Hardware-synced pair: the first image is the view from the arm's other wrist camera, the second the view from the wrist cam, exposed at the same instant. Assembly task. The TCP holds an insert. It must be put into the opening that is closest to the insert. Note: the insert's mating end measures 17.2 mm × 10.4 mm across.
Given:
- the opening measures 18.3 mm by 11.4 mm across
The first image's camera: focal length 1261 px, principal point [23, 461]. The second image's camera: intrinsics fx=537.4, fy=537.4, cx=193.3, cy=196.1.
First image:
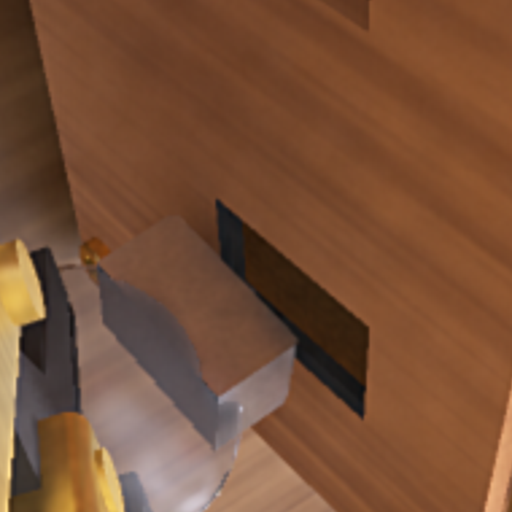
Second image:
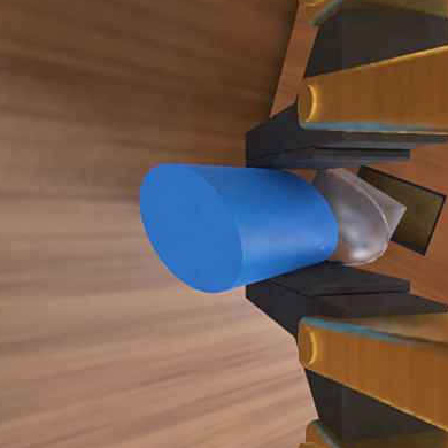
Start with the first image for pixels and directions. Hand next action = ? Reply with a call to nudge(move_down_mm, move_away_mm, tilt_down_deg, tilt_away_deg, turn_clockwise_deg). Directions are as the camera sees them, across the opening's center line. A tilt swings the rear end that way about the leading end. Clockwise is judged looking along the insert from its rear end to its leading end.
nudge(3.0, -3.8, -1, -1, -10)
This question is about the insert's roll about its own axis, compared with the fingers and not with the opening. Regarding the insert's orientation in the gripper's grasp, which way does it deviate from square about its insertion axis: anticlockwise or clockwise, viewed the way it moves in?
Clockwise
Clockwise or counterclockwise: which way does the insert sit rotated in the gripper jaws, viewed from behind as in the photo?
Clockwise
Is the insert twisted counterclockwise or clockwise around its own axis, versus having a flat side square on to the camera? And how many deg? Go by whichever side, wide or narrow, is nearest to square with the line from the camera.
25° counterclockwise
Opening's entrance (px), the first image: [289, 308]
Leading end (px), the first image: [234, 305]
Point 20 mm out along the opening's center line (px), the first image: [105, 430]
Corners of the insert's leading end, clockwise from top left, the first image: [179, 215], [298, 338], [288, 393], [178, 275]
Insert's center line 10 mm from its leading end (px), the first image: [146, 364]
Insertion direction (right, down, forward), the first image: [0.82, -0.54, 0.17]
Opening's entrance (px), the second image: [391, 207]
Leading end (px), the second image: [363, 207]
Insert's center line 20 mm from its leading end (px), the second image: [306, 213]
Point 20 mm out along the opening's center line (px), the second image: [336, 212]
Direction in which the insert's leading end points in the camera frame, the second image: [0.75, -0.04, 0.66]
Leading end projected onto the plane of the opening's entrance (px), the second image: [370, 206]
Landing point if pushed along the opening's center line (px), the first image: [256, 290]
